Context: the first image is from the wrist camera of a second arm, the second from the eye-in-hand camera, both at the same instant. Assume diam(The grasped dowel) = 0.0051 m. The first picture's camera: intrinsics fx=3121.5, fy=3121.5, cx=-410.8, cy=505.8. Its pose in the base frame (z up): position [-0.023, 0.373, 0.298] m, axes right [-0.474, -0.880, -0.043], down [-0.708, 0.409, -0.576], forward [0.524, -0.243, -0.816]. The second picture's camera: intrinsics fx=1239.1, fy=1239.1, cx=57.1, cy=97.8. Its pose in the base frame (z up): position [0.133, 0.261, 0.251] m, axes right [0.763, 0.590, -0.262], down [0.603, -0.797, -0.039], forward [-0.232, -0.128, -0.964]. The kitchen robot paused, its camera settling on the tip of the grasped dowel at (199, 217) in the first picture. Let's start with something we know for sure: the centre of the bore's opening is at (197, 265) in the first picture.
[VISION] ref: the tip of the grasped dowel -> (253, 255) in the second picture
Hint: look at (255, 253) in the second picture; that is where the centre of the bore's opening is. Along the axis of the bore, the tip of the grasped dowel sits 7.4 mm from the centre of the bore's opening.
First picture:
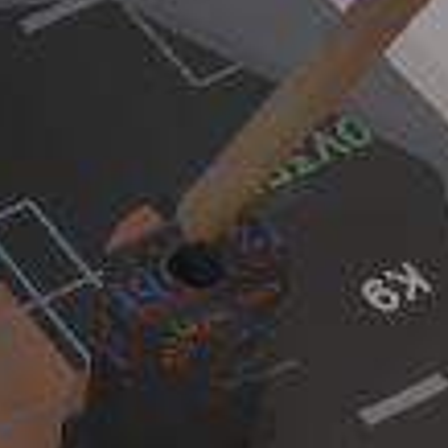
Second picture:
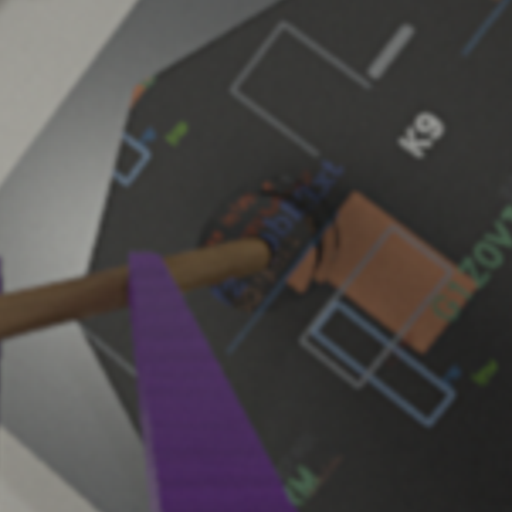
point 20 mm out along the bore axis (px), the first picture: (222, 128)
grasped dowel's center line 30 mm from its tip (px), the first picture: (359, 36)
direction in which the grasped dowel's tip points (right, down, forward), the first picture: [-0.31, 0.46, 0.83]
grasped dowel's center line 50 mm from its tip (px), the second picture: (51, 305)
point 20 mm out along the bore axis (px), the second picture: (239, 265)
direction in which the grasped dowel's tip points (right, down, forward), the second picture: [0.59, -0.01, 0.80]
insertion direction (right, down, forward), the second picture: [0.26, 0.04, 0.96]
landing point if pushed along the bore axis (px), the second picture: (259, 251)
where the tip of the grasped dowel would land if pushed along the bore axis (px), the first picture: (190, 266)
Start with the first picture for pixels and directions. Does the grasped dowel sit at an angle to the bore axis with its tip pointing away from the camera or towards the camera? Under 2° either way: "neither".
neither
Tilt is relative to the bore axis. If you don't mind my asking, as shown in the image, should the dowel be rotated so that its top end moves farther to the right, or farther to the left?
Its top end should move 21° farther to the left.
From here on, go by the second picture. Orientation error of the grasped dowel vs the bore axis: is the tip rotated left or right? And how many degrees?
right, 21°
